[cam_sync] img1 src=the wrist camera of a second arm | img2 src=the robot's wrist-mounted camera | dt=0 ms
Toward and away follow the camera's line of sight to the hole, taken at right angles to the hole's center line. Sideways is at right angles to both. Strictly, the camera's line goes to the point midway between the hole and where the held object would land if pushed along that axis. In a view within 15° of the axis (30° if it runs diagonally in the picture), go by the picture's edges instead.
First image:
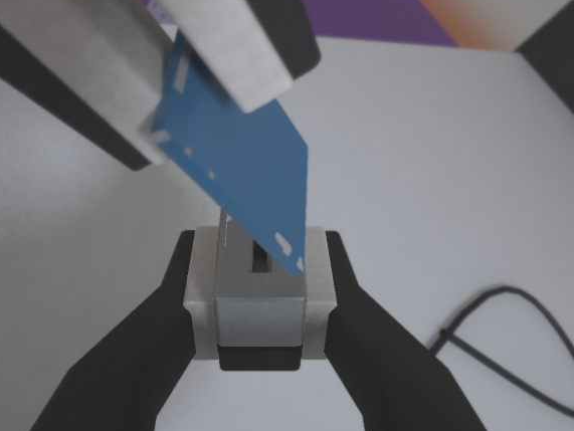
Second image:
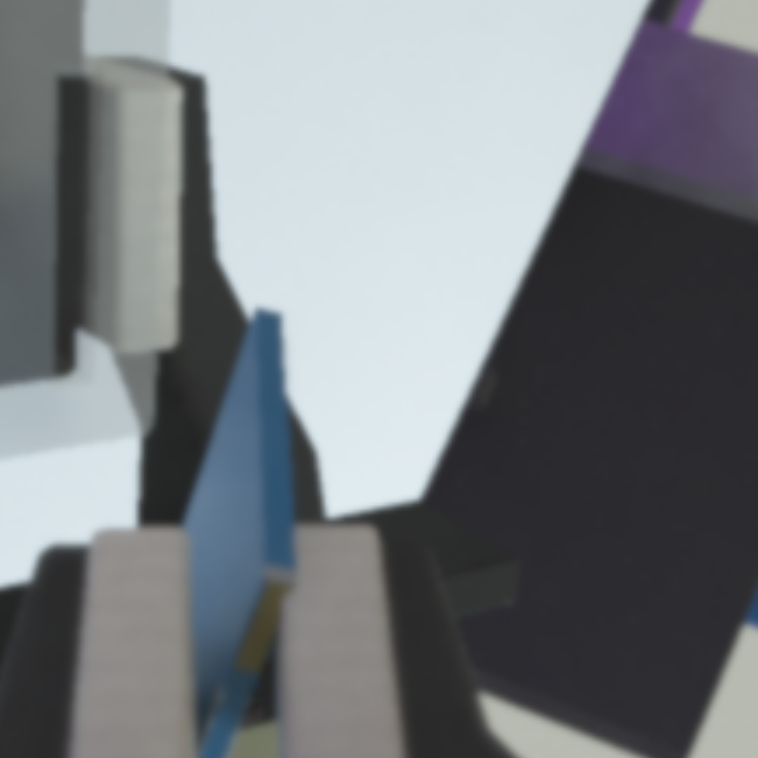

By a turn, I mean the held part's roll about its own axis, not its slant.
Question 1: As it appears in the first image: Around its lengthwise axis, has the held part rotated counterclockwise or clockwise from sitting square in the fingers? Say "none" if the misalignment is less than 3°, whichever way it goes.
clockwise
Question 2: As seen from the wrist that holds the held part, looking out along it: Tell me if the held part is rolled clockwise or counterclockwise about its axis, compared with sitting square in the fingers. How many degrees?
clockwise, 16.1°
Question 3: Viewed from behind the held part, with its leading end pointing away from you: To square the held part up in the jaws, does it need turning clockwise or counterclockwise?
counterclockwise
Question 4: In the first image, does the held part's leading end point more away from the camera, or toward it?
away
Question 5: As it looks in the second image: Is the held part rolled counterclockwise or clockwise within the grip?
clockwise
